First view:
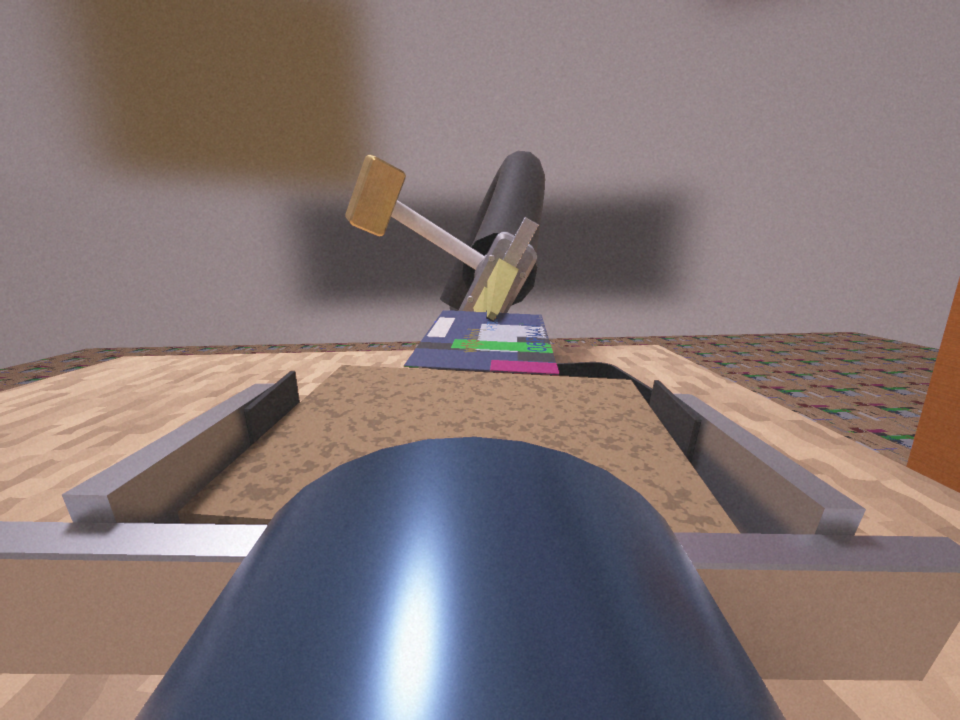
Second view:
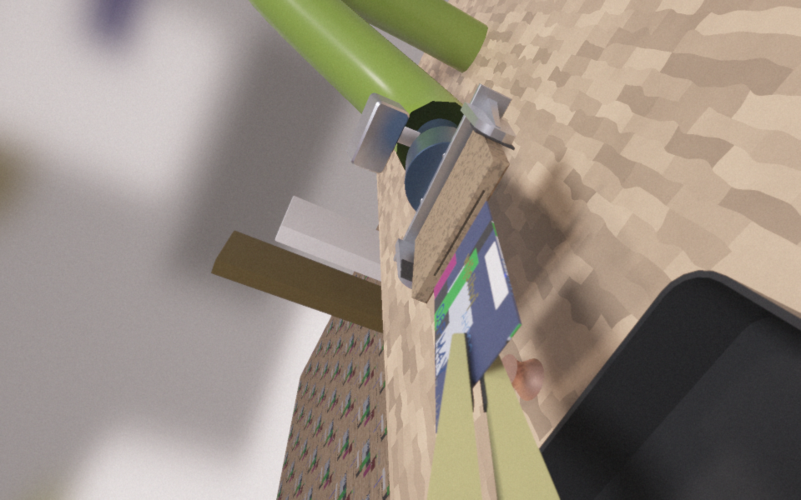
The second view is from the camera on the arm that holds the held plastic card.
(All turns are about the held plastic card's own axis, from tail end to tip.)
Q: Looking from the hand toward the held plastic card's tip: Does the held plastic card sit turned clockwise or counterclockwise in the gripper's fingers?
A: Clockwise
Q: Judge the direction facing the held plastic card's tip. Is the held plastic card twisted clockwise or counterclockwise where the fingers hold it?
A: Counterclockwise
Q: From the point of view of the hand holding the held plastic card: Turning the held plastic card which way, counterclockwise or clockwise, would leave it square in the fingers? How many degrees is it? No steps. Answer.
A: 26° counterclockwise
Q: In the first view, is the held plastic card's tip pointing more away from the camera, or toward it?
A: Toward
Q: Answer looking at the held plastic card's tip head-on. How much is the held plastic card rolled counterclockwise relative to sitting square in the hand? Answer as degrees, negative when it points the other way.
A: 26
